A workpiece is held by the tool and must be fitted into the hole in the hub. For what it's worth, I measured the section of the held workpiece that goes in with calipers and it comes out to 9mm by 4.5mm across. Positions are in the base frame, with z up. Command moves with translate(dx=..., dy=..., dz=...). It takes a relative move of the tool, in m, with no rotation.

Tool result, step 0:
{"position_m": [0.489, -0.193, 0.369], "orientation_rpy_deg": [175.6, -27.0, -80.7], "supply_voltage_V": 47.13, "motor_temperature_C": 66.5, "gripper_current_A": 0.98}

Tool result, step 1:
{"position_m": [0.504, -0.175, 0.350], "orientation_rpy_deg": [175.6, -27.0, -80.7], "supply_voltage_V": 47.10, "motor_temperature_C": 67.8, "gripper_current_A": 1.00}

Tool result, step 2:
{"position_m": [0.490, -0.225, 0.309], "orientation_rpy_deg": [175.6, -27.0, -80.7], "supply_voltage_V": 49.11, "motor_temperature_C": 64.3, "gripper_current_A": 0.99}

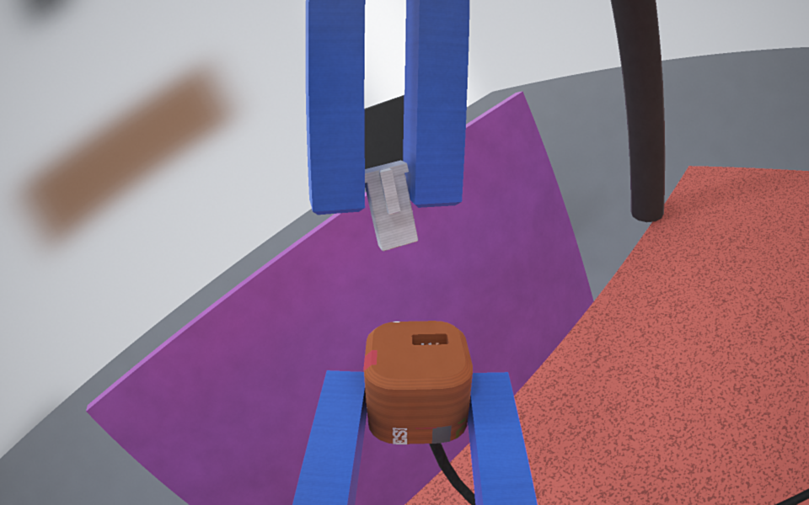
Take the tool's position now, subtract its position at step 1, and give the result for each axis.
[-0.014, -0.050, -0.041]
